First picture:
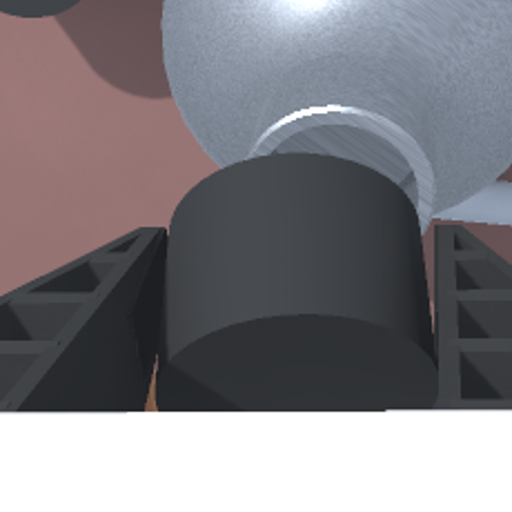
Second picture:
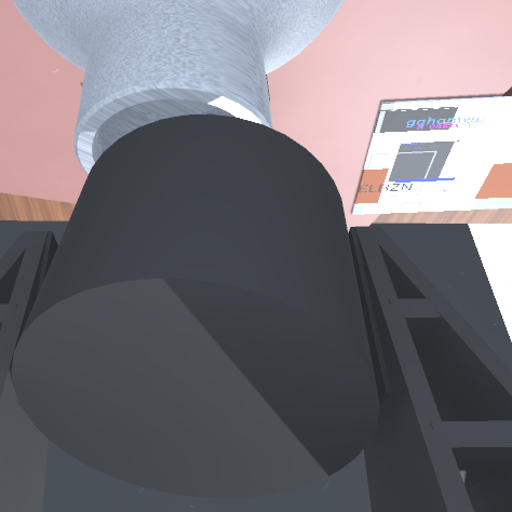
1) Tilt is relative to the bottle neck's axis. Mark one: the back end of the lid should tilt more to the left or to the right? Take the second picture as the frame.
right
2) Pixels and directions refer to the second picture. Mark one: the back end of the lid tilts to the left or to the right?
left
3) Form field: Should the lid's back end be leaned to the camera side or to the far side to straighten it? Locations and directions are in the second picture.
The back end should be leaned 17° to the far side.
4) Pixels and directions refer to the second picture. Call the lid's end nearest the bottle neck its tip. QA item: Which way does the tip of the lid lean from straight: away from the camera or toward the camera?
The tip leans 17° away from the camera.
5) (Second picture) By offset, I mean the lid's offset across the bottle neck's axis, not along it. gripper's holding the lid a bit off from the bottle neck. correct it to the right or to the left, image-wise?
to the left
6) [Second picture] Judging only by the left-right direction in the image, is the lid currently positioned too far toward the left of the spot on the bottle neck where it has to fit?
No
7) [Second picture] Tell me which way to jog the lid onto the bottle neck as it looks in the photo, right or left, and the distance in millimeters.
Left, 4.9 millimeters
